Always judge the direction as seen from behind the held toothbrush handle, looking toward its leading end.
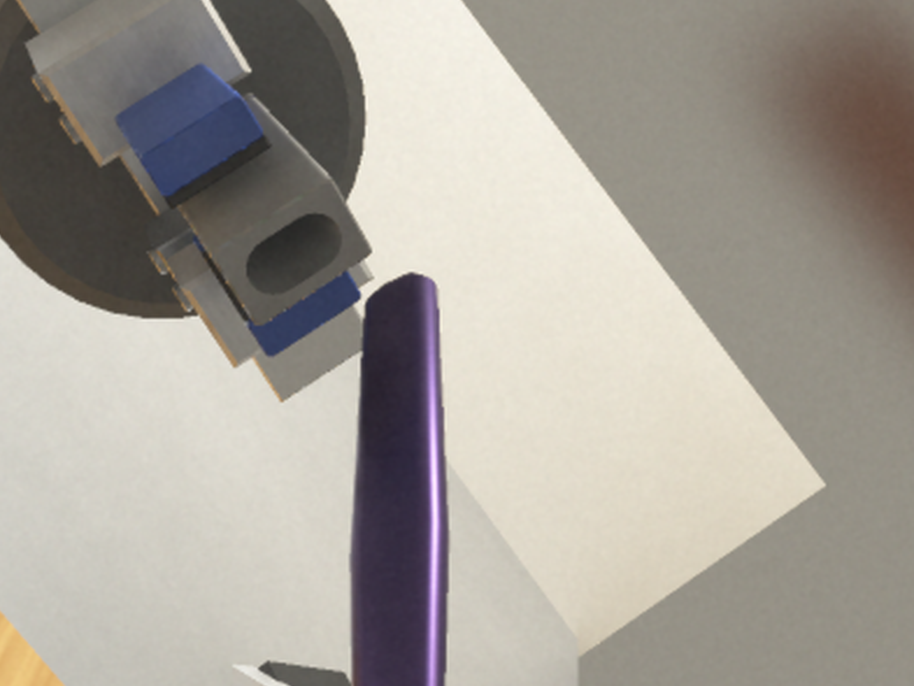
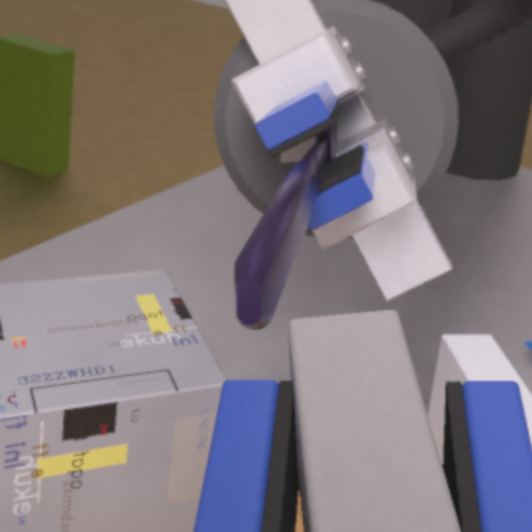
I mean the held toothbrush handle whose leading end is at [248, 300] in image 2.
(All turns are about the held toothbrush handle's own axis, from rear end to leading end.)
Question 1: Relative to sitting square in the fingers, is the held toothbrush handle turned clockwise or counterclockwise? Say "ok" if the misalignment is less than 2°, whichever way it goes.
Counterclockwise
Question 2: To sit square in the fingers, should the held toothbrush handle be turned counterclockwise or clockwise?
Clockwise
